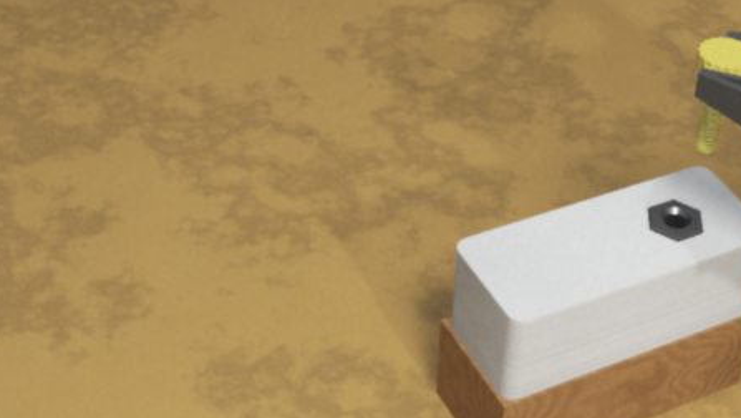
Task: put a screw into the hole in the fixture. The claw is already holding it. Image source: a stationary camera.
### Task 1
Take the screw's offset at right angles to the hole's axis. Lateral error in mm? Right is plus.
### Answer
4 mm

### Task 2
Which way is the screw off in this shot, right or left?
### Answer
It's off to the right.

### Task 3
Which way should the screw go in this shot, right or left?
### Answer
It should go left.
